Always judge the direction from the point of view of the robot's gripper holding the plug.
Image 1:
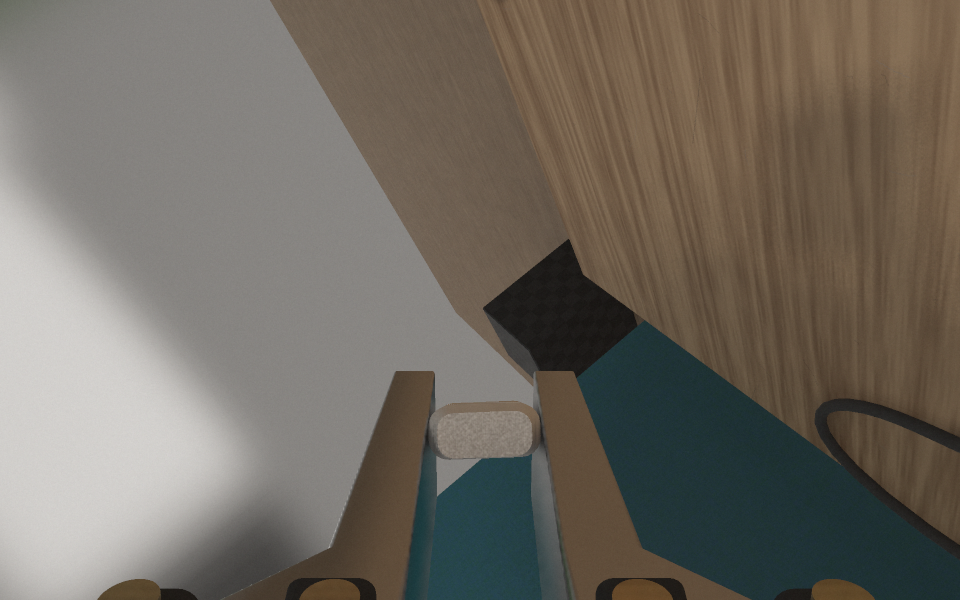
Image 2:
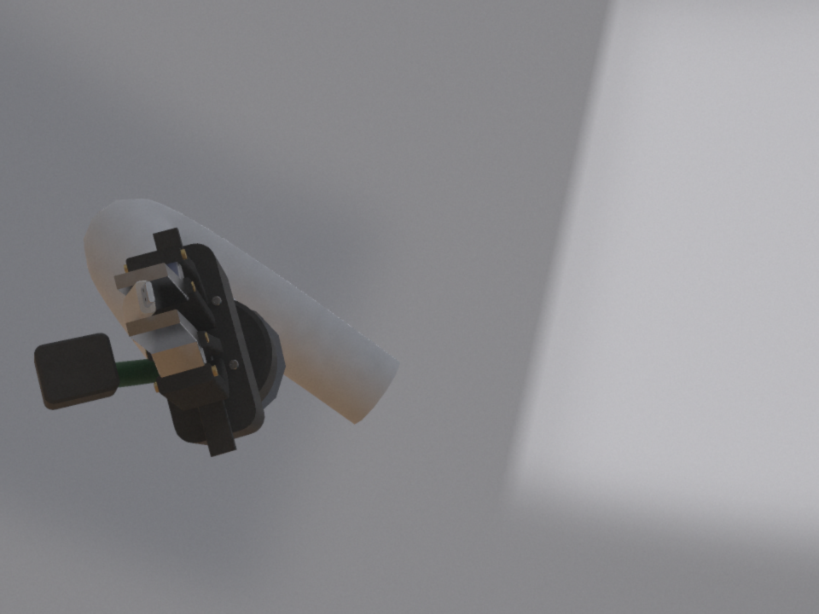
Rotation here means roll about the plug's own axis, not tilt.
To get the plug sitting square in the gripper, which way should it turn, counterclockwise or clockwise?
clockwise
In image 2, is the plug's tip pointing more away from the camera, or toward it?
toward
